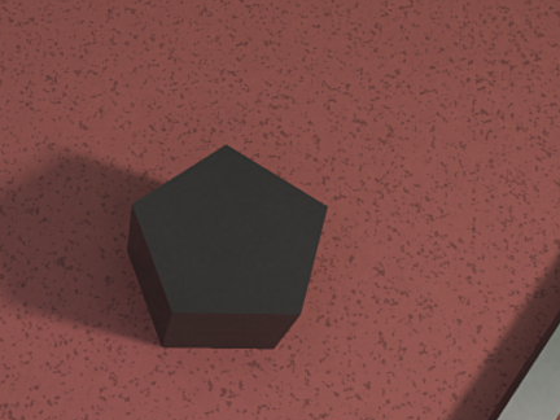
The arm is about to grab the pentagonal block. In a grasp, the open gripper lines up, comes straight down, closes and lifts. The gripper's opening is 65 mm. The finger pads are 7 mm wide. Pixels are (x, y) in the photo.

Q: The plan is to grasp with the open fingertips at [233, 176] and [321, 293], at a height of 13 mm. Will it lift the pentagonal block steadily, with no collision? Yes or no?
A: No
